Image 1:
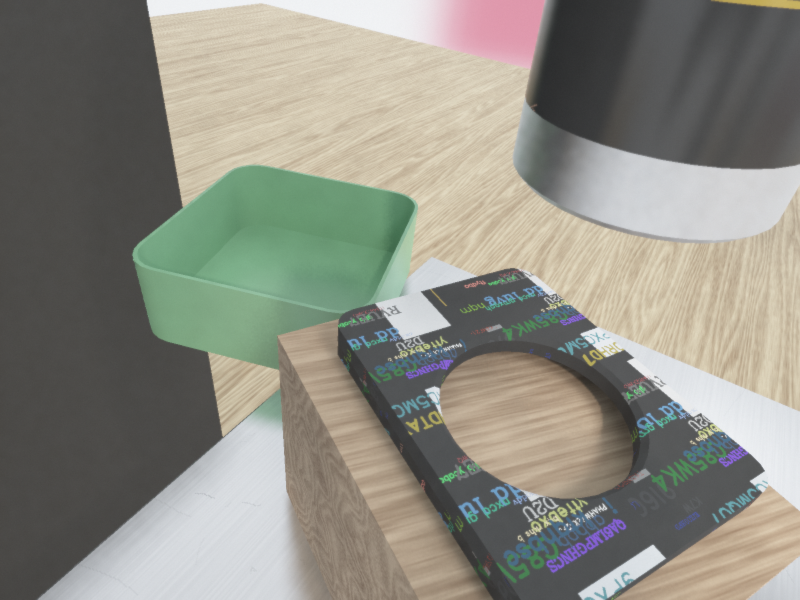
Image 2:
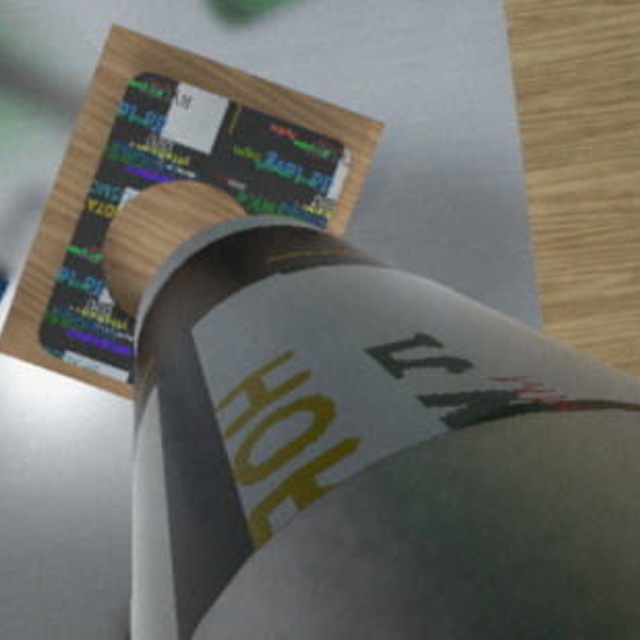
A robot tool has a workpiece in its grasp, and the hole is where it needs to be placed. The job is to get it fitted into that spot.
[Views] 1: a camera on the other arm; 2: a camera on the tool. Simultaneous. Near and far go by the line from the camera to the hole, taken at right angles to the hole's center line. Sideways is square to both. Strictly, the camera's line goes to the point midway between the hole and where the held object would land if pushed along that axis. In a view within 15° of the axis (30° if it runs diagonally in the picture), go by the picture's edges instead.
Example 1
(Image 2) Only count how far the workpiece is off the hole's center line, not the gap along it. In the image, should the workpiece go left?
Yes
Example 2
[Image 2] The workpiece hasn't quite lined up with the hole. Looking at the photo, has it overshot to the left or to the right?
It has overshot to the right.
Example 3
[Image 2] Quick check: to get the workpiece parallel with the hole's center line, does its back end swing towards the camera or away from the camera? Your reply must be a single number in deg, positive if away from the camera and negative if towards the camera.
+2
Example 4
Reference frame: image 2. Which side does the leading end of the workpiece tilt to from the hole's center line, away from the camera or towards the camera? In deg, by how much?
Away, 2°
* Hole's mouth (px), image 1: (539, 403)
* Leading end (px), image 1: (636, 182)
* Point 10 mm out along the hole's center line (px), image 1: (547, 382)
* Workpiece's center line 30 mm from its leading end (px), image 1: (684, 52)
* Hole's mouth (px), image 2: (182, 262)
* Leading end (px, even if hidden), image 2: (260, 338)
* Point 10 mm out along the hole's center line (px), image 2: (185, 269)
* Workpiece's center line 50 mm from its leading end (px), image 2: (343, 469)
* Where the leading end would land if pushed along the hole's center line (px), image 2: (211, 259)
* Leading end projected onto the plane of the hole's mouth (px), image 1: (552, 384)
